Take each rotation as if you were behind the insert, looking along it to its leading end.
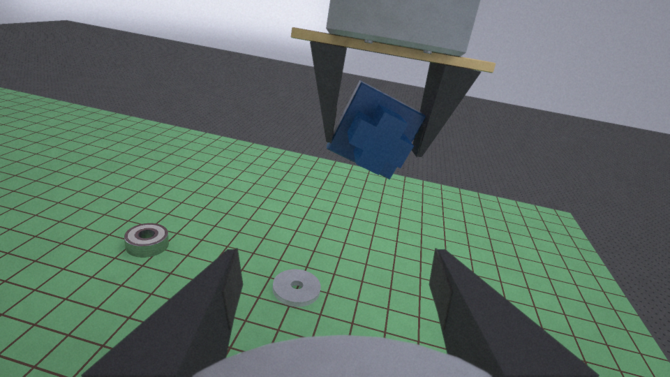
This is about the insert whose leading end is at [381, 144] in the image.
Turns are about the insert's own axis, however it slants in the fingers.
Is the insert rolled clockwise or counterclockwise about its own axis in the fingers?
Counterclockwise
